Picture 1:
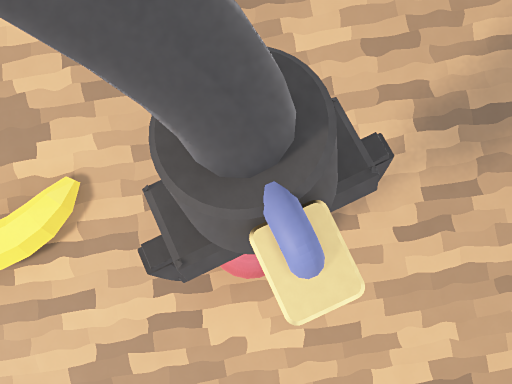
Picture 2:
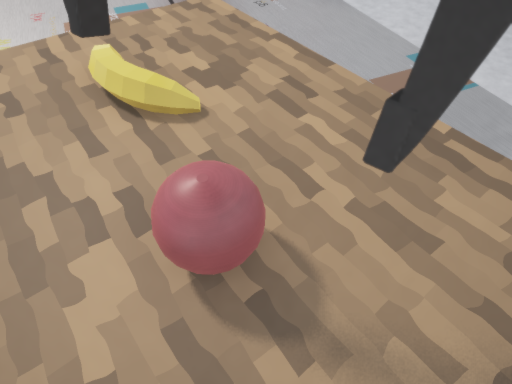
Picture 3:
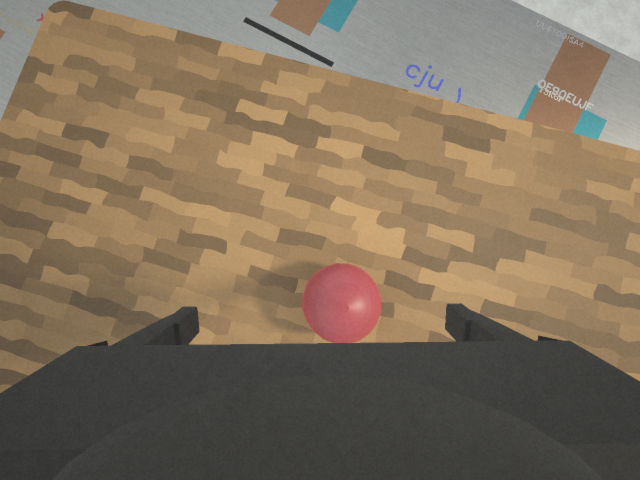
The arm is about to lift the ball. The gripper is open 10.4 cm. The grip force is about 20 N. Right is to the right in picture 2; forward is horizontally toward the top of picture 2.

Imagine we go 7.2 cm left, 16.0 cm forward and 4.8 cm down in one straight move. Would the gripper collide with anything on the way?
No.
